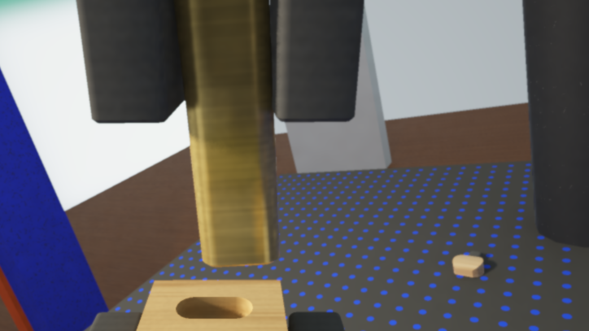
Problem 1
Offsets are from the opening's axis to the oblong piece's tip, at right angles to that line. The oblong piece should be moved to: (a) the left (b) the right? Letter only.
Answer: a
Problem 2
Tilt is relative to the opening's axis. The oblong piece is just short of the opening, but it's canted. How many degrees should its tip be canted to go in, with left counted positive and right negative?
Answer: +3.4°
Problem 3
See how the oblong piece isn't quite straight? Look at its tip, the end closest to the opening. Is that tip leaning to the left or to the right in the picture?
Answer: Right
